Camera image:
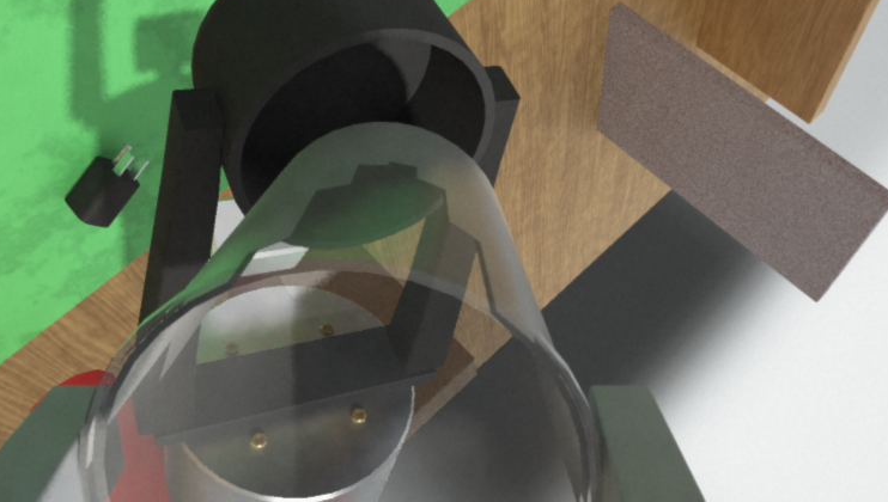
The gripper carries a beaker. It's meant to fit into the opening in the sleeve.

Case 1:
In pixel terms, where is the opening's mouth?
(368,149)
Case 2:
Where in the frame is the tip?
(384,237)
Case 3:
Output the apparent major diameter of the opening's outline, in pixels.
259 px
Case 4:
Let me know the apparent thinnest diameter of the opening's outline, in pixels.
182 px
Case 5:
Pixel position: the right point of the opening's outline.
(482,91)
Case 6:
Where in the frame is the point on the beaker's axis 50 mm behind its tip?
(365,357)
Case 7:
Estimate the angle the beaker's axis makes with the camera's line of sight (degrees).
24°
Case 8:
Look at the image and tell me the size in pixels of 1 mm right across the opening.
4.3
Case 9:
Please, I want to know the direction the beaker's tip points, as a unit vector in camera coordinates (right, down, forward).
[0.00, -0.37, 0.93]
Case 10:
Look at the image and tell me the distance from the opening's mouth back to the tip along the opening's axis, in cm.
2.2 cm
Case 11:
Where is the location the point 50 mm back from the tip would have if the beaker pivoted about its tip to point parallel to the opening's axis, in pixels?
(481,427)
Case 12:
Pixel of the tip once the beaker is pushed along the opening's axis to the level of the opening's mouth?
(351,171)
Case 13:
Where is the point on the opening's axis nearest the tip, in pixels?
(403,214)
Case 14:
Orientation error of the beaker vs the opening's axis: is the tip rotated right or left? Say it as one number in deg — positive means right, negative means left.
13
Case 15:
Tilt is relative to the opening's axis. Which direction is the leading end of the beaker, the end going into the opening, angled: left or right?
right
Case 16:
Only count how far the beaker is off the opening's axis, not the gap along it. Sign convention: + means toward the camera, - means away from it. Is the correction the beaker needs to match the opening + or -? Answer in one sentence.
The correction is +.
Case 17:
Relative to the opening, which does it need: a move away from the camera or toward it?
toward
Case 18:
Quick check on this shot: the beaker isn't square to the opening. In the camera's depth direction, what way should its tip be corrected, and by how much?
Toward the camera, 32°
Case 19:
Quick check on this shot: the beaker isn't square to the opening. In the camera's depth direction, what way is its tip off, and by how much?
Away from the camera, 32°
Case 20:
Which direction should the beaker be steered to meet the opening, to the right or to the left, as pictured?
It should be steered to the right.
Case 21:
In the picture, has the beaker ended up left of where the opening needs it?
Yes
